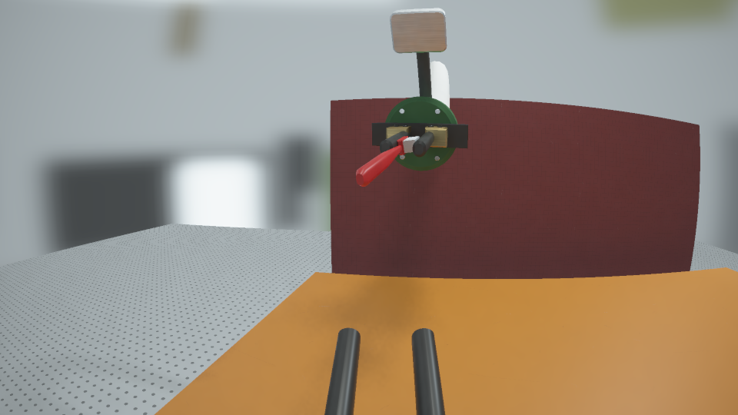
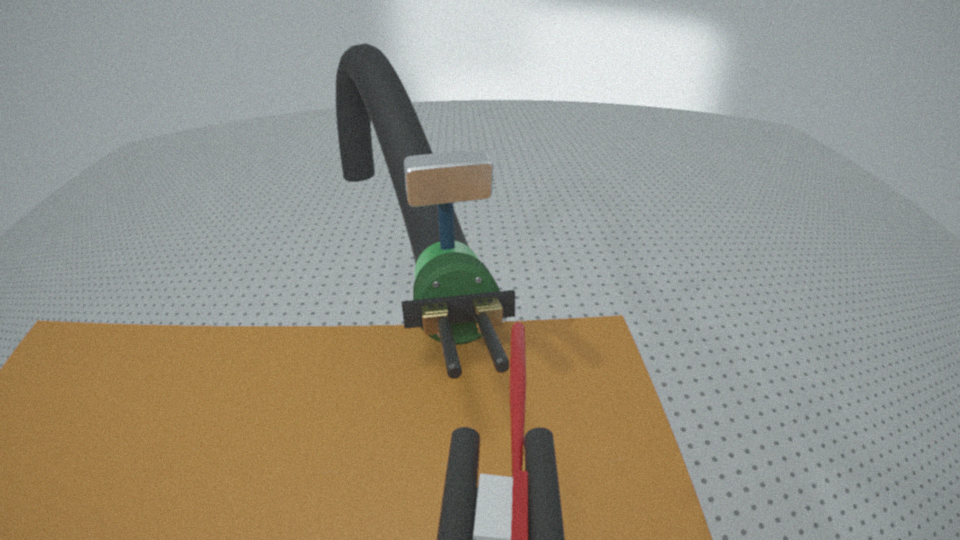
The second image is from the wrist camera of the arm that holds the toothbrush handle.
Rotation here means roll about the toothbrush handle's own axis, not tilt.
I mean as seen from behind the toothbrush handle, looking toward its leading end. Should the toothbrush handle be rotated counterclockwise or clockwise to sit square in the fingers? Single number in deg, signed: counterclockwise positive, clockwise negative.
+7.8
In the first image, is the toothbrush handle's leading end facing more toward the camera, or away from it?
Toward
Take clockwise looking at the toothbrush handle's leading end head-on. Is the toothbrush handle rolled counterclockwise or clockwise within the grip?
Counterclockwise
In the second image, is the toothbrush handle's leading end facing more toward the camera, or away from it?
Away
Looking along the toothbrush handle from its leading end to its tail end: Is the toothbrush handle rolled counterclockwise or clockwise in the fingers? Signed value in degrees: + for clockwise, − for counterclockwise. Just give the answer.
-7.8
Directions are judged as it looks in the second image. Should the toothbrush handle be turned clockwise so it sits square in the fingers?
No
